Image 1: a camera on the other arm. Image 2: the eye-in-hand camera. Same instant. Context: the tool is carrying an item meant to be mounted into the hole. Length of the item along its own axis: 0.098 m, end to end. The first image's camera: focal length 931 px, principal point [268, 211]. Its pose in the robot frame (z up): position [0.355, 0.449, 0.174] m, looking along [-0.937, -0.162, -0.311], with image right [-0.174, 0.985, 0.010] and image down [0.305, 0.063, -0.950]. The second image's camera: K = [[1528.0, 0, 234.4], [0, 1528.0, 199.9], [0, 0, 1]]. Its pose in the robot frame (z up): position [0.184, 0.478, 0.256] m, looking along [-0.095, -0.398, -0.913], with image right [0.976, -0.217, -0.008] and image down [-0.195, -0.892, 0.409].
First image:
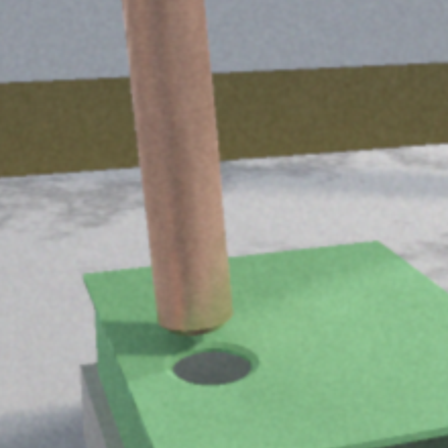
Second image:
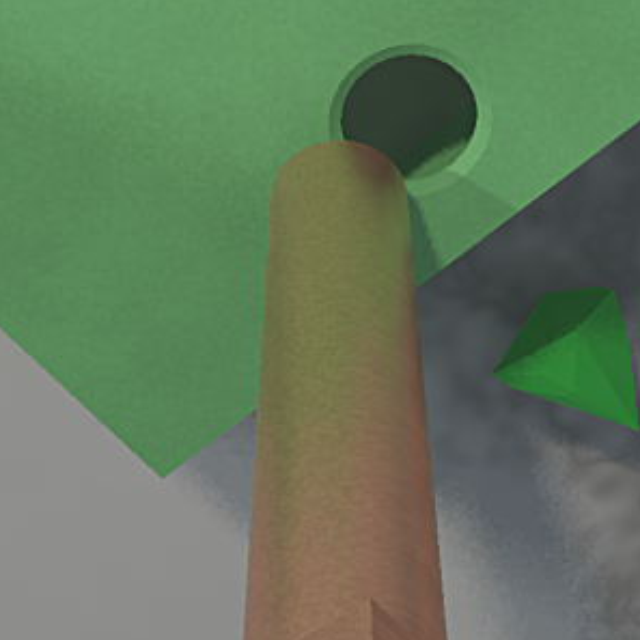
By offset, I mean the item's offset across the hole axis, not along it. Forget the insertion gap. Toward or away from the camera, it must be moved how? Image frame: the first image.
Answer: Toward the camera

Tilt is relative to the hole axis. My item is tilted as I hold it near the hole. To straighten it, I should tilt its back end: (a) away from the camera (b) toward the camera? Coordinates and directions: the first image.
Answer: b

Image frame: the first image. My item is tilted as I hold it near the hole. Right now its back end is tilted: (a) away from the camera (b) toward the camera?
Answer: a

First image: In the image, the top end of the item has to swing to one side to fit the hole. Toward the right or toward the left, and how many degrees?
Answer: Toward the right, 5°

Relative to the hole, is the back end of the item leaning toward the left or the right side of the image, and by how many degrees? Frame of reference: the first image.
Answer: Toward the left side, 5 degrees

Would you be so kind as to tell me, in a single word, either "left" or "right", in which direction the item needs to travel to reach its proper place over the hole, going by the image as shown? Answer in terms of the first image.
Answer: right

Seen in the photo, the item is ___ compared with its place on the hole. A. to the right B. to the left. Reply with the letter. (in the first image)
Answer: B
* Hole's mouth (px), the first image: [211, 362]
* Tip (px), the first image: [196, 325]
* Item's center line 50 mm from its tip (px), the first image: [172, 92]
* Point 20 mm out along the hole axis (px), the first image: [210, 271]
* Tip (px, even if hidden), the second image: [338, 192]
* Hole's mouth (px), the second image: [410, 122]
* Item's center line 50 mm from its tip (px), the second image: [342, 467]
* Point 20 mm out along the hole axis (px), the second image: [428, 189]
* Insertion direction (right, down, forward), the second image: [0.01, -0.41, 0.91]
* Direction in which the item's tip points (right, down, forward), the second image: [0.05, -0.51, 0.86]
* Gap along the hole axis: 3 mm
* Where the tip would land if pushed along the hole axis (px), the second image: [337, 181]
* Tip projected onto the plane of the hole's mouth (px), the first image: [196, 339]

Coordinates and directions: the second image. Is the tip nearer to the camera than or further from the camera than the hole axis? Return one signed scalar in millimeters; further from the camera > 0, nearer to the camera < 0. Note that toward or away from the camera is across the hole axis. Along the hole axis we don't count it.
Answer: 6
